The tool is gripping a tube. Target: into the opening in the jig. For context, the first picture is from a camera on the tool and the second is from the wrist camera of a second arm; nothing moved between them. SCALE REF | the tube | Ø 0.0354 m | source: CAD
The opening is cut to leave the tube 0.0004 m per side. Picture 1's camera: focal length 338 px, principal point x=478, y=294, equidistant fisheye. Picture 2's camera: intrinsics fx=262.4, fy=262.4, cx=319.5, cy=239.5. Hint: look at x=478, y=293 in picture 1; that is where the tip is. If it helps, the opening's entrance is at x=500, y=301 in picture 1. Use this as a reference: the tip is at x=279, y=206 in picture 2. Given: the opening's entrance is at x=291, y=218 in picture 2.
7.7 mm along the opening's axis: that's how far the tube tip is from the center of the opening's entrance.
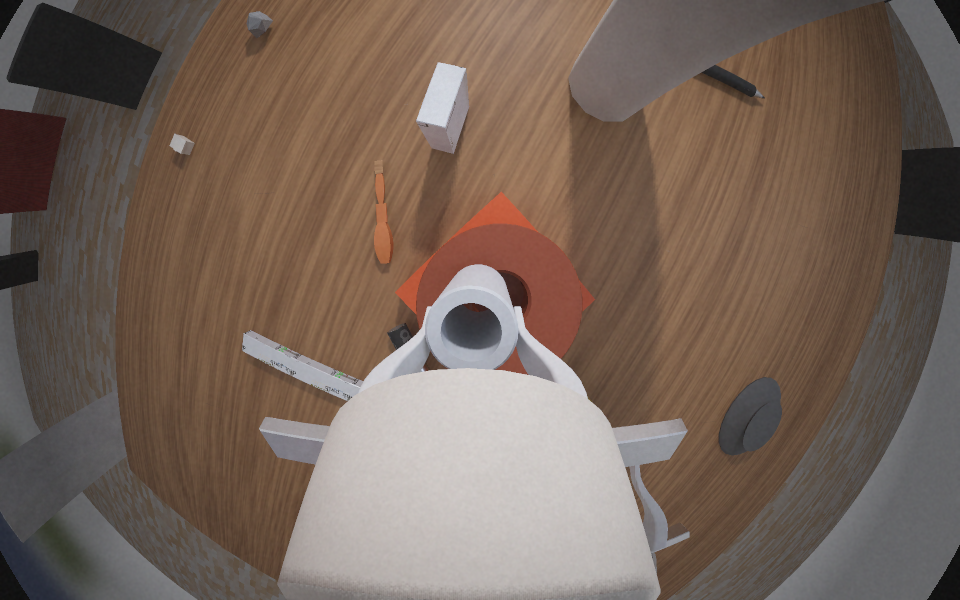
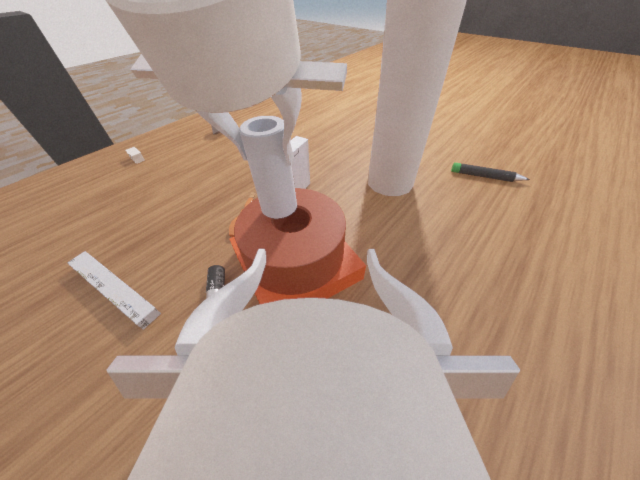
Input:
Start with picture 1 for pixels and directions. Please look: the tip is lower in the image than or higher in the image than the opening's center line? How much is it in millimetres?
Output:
6 mm higher
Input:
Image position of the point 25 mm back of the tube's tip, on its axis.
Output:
x=476, y=302
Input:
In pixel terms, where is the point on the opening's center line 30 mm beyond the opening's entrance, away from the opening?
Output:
x=503, y=312
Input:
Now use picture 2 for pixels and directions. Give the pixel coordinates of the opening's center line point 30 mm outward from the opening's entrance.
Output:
x=288, y=194
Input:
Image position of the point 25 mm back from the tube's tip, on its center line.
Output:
x=274, y=185
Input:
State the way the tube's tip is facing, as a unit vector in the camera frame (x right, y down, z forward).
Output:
[0.05, 0.67, 0.74]
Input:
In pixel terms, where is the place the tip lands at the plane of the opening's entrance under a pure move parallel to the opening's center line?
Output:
x=280, y=211
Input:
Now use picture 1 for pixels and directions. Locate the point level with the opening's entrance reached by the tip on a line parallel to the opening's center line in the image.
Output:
x=478, y=291
